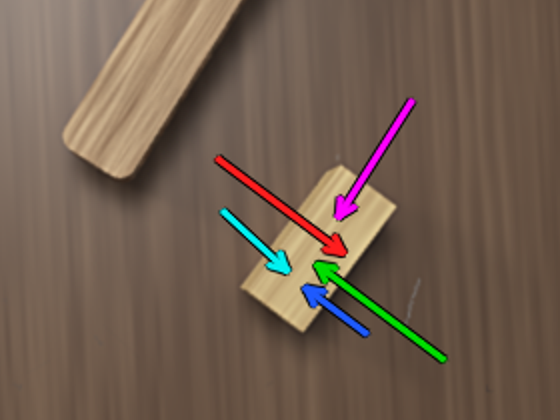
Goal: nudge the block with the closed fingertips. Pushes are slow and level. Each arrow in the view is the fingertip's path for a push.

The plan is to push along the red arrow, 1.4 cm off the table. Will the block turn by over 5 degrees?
Yes.

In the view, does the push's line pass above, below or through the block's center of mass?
Above it

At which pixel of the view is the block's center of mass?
(315, 248)

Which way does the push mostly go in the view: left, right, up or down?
right

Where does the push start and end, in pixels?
From (218, 159) to (342, 252)
